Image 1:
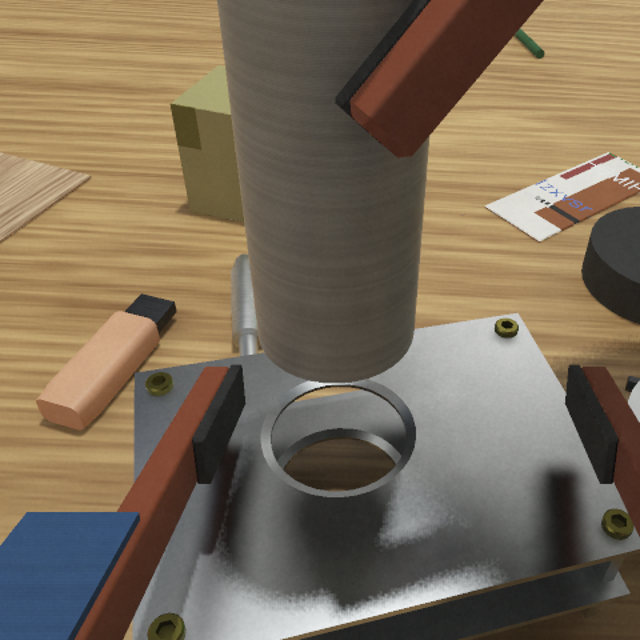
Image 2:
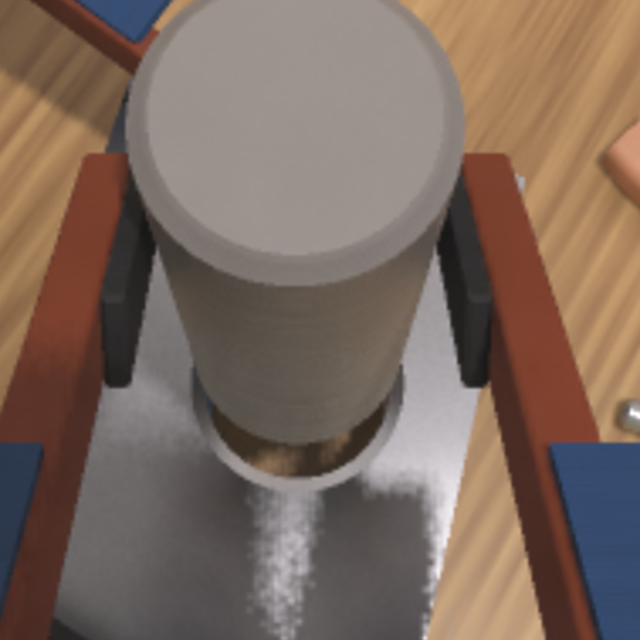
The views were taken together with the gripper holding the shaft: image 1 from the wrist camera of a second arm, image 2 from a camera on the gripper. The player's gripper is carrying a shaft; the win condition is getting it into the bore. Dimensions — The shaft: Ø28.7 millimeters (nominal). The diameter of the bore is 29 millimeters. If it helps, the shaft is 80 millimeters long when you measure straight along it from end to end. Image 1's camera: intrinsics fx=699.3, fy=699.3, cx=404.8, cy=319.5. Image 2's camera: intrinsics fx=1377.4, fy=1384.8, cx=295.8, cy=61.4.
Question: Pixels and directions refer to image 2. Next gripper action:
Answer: It's lined up and straight, so guide it straight in.
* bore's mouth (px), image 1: (339, 431)
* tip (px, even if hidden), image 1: (337, 334)
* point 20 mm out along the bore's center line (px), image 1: (337, 365)
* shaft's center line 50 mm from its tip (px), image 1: (331, 72)
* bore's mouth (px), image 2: (297, 380)
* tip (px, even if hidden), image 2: (297, 337)
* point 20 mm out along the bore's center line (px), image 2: (297, 351)
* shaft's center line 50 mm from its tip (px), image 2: (296, 223)
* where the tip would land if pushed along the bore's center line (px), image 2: (297, 381)
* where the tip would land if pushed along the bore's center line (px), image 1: (339, 431)
